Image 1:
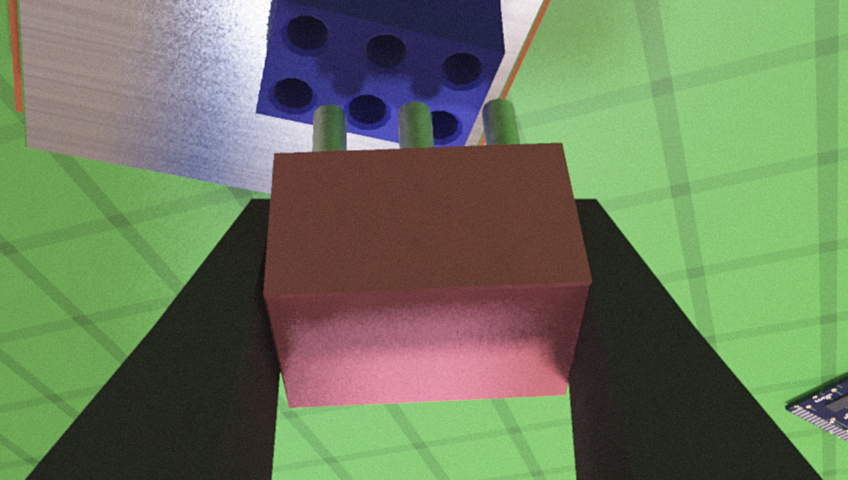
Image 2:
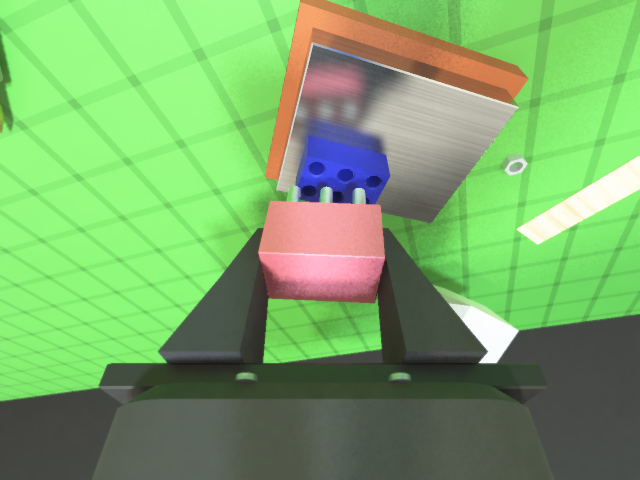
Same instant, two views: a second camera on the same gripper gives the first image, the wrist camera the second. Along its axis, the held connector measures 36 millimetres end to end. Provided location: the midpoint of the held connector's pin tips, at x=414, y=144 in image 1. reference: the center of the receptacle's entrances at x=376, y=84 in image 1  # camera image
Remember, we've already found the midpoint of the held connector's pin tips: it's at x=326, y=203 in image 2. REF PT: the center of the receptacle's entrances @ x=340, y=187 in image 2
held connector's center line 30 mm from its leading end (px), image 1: x=425, y=309
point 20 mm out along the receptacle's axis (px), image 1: x=371, y=176
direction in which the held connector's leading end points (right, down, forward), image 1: [-0.05, -0.77, 0.64]
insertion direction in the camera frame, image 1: [0.00, -0.76, 0.65]
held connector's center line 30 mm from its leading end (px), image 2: x=322, y=264
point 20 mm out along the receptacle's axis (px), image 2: x=342, y=222
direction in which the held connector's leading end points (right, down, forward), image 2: [0.05, -0.75, 0.66]
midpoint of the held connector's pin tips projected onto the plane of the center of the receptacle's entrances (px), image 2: x=326, y=184
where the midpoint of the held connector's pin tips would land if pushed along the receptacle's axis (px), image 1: x=415, y=92
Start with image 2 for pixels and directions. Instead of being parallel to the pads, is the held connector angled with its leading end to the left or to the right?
right
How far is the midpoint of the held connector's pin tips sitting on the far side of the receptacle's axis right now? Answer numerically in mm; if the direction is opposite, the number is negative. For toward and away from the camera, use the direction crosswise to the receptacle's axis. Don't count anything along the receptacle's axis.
-2.0
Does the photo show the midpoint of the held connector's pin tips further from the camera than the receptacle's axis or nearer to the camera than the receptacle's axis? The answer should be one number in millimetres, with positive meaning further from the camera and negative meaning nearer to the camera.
-2.0
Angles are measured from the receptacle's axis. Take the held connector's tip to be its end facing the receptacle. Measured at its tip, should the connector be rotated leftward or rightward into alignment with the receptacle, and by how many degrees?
Leftward, 3°
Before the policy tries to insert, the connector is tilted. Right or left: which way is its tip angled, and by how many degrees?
Right, 3 degrees
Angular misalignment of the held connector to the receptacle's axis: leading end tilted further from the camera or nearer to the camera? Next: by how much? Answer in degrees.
further, 1°
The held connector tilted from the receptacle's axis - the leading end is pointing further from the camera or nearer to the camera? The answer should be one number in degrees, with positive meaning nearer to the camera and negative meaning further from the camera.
-1
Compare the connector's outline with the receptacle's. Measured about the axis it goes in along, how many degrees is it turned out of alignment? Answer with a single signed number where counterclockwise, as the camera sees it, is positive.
+16 degrees
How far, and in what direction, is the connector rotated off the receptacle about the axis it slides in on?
16 degrees counterclockwise
